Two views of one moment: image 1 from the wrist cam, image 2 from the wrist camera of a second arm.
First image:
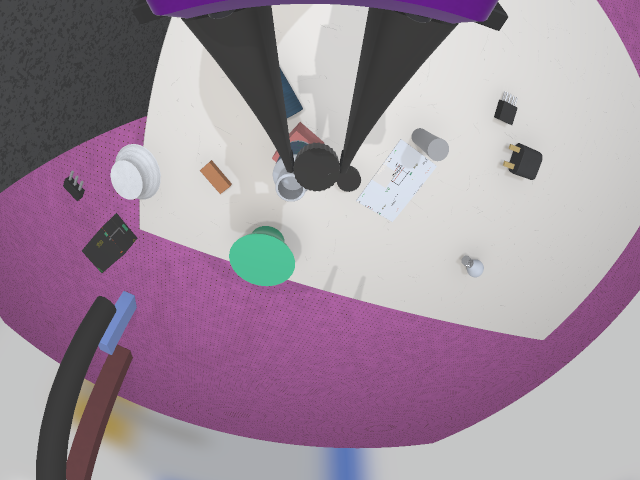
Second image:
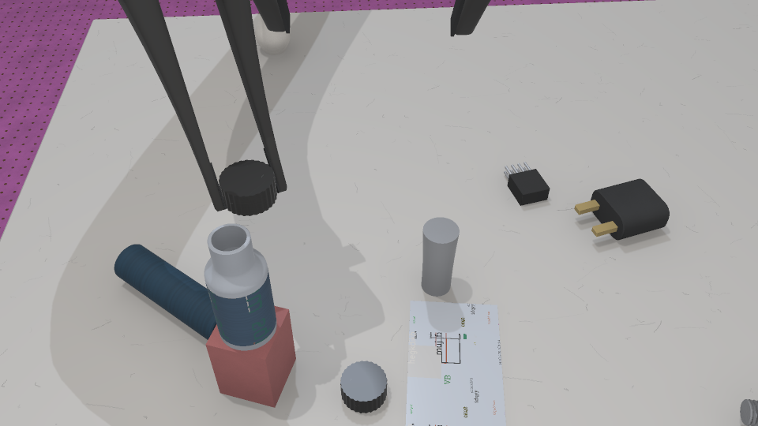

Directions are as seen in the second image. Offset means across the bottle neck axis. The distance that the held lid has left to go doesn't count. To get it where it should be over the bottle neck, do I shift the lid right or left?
left

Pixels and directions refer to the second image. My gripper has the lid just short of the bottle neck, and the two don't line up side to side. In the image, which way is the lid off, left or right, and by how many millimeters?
Right, 13.0 mm

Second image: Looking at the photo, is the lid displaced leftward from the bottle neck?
No

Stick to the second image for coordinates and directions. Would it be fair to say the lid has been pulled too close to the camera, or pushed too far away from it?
pushed

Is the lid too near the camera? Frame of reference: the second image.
No
